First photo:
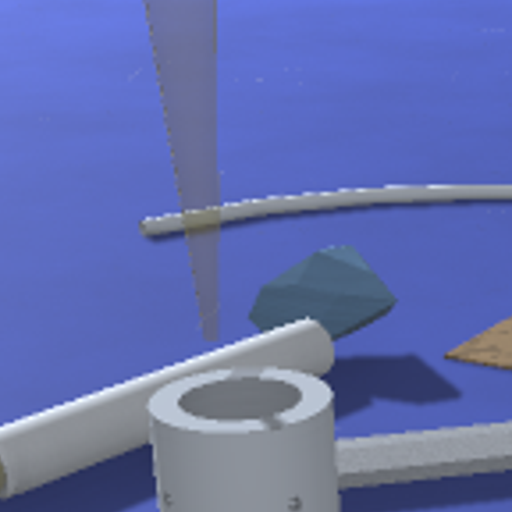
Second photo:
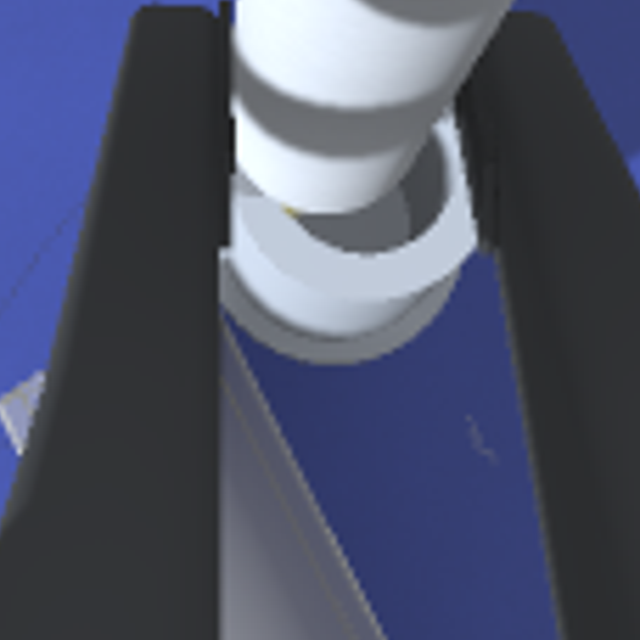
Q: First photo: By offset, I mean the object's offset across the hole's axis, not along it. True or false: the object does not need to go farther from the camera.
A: True

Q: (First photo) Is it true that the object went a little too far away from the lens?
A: Yes

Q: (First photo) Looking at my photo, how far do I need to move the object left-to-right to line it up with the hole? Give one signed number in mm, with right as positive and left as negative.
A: +2.8 mm
